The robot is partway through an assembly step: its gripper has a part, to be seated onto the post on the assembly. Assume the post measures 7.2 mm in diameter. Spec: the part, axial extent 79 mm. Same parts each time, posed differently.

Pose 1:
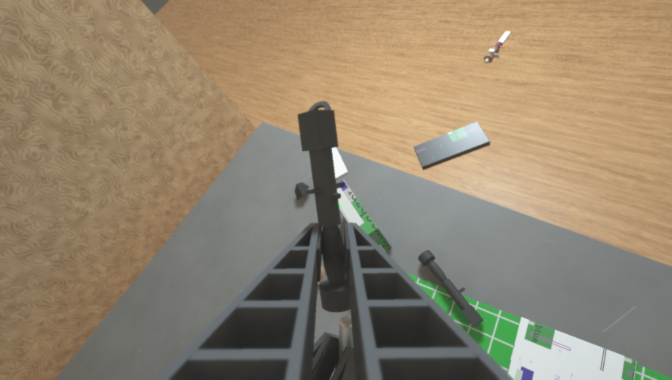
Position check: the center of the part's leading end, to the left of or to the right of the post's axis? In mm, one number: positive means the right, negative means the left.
-3.3
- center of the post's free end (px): [347, 320]
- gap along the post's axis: 8.7 mm

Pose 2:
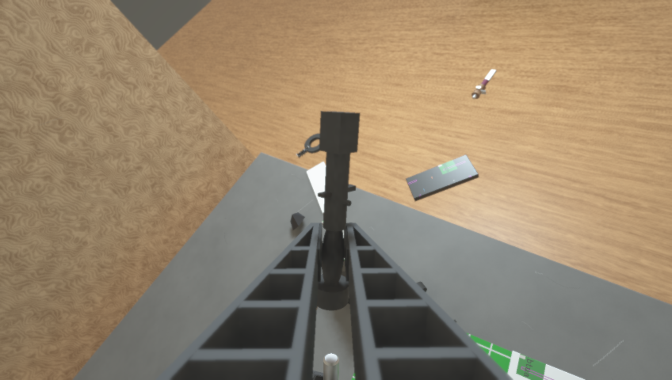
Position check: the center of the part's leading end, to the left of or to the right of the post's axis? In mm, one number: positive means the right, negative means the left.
-0.1
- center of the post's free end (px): [331, 358]
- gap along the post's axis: 27.7 mm

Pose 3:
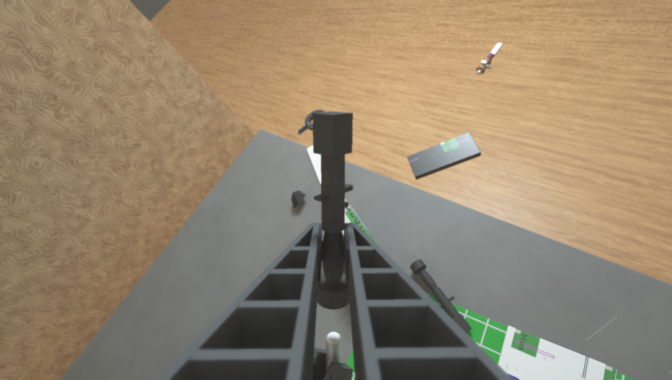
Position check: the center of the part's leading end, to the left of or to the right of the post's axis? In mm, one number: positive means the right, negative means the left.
0.0
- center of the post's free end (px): [333, 336]
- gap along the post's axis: 20.8 mm

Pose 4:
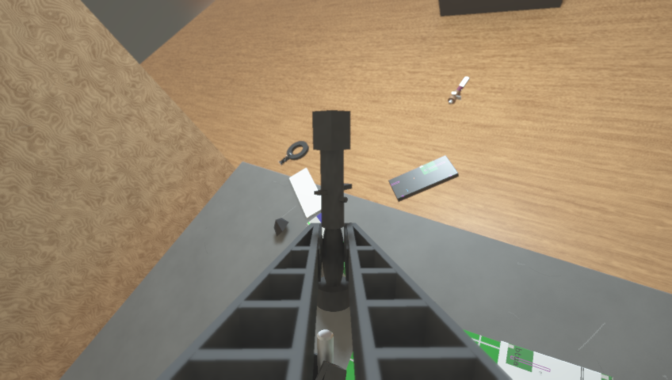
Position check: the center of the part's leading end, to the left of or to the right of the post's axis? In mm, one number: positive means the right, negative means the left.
3.9
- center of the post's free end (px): [325, 333]
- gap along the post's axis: 14.6 mm

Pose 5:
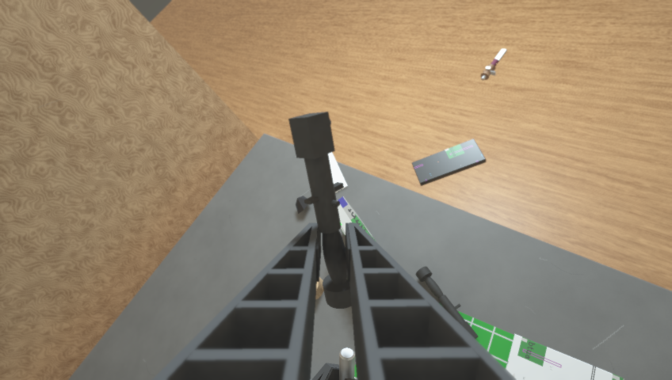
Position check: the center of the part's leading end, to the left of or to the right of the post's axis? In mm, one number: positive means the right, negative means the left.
-2.1
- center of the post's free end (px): [347, 352]
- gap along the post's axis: 28.8 mm

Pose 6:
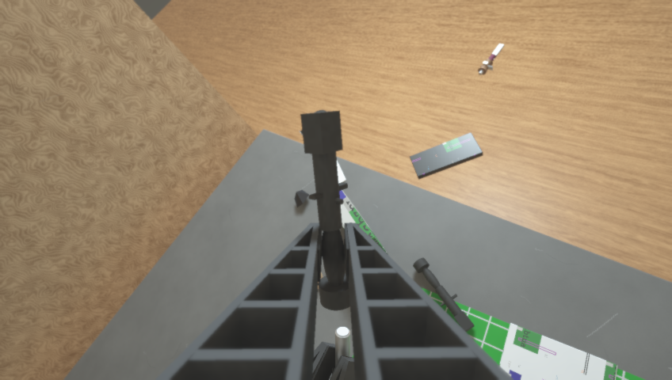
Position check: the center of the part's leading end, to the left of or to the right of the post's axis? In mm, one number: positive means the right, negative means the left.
-2.3
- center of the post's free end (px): [342, 331]
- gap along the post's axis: 22.0 mm

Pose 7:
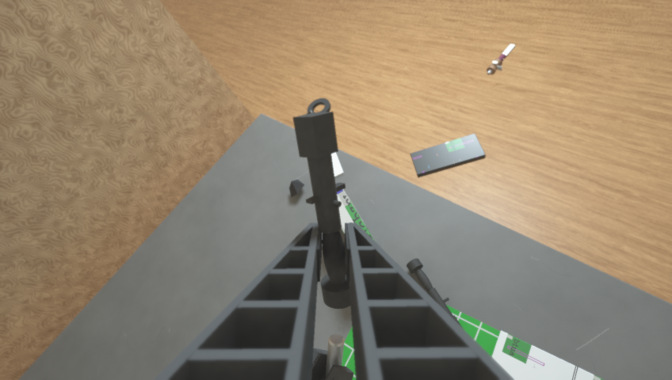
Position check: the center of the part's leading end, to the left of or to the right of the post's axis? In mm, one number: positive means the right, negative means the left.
0.1
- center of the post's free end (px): [336, 339]
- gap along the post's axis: 18.6 mm

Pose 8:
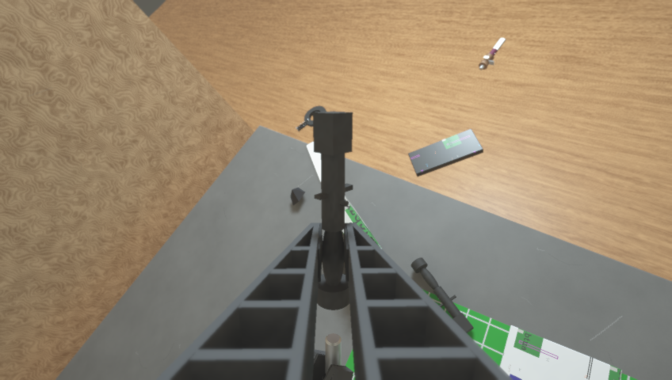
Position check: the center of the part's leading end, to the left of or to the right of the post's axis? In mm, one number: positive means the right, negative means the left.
0.1
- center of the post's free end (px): [333, 338]
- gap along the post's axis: 17.5 mm
